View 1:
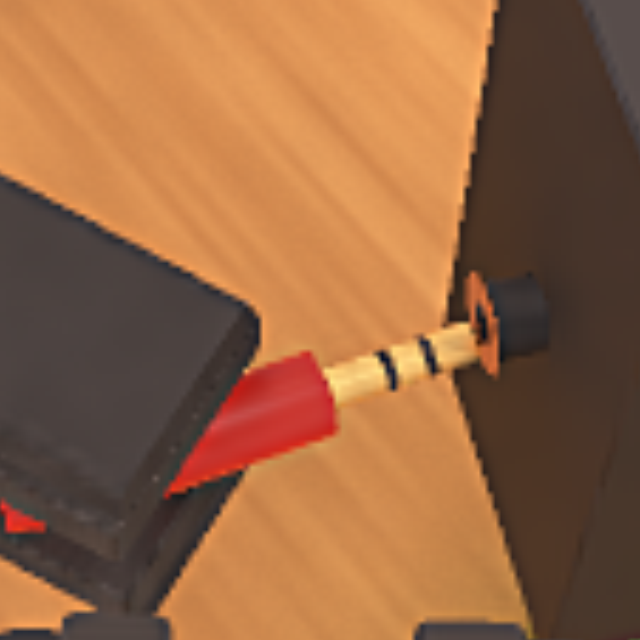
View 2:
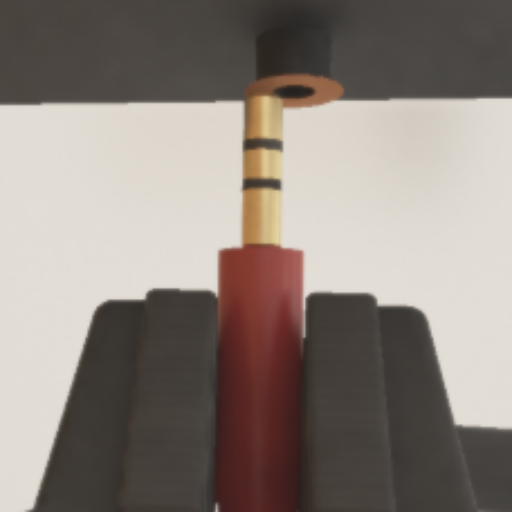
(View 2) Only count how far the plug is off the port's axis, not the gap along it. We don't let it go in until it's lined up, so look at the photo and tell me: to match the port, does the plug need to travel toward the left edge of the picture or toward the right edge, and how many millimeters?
Toward the right edge, 2.7 mm
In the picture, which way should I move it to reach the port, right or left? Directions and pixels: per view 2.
right
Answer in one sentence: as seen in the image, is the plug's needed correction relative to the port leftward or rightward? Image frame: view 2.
Its needed correction is rightward.
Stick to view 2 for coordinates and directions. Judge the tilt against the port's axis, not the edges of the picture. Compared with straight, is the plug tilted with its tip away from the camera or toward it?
It's tilted with its tip toward the camera.
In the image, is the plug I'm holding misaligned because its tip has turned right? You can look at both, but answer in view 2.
Yes
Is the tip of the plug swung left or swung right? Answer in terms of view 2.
It's swung right.
